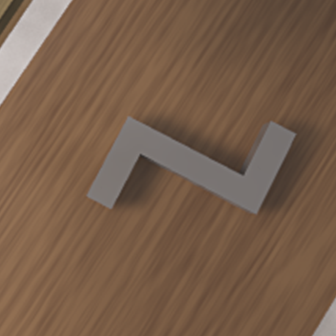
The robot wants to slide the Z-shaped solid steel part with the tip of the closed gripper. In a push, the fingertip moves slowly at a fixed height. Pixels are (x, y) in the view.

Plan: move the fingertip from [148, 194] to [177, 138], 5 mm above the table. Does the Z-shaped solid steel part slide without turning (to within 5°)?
No.
